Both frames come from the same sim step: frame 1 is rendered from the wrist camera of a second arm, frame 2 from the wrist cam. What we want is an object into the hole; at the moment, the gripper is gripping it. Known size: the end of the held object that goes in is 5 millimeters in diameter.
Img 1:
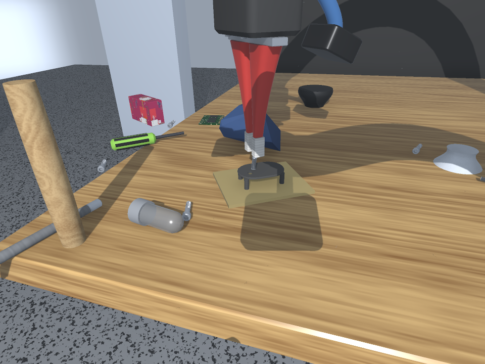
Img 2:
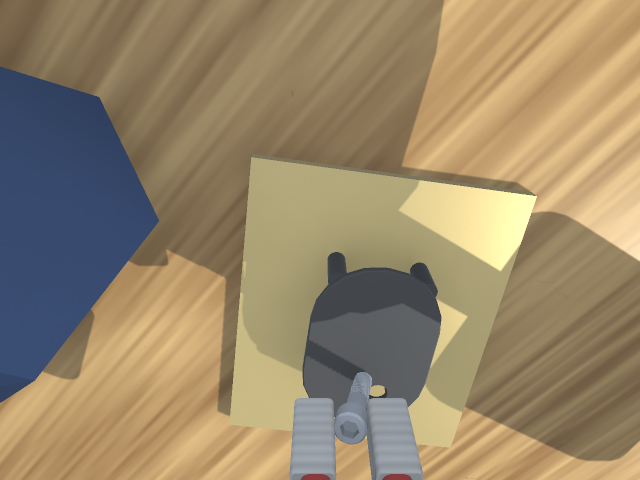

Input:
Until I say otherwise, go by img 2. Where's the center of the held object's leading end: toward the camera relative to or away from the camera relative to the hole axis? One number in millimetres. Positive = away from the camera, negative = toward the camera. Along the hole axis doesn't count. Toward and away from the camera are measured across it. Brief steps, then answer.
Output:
Img 2: tip at (363, 380), hole at (377, 393)
Img 1: tip at (253, 169), hole at (250, 172)
Let g be the gap along the axis, d the offset away from img 2's camera, and s the offset to the right in img 2
s ≈ -3.3 mm
In img 2 it looks -3.8 mm out along the axis: 0.67 g + 0.74 d + 0.01 s = -3.8
In img 1 it looks 3.5 mm out along the axis: 0.89 g - 0.25 d - 0.37 s = 3.5
Solving: g = 0.9 mm, d = -5.9 mm
Final answer: -5.9
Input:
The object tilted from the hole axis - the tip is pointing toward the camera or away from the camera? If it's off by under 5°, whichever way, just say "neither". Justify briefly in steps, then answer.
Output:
Tip at (363, 380)
20 mm back along its center line: (352, 418)
If it were straight, that would be at (370, 438)
The difference has a component of 17.8 px toward the camera
At about 3.25 px/mm, that's 17.8 / 3.25 = 5.5 mm
Its back end leans asin(5.5 / 20) = 16° that way, so its tip points away from the camera
Final answer: Away
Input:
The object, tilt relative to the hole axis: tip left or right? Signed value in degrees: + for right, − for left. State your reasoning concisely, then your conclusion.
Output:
Tip at (363, 380)
20 mm back along its center line: (352, 418)
If it were straight, that would be at (370, 438)
The difference has a component of 15.1 px left
At about 4.33 px/mm, that's 15.1 / 4.33 = 3.5 mm
Its back end leans asin(3.5 / 20) = 10° that way, so its tip points right
Final answer: 10
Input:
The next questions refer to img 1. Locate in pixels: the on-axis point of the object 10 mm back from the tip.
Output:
(254, 159)
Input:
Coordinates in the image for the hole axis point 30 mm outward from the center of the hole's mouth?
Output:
(250, 145)
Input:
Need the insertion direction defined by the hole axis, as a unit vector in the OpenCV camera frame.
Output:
[0.02, 0.88, 0.48]
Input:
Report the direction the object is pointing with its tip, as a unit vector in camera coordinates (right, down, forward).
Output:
[-0.11, 0.97, 0.20]
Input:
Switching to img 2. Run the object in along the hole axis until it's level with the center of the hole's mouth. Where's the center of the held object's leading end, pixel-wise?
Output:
(363, 377)
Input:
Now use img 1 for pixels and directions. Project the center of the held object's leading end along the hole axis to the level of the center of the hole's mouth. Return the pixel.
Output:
(253, 170)
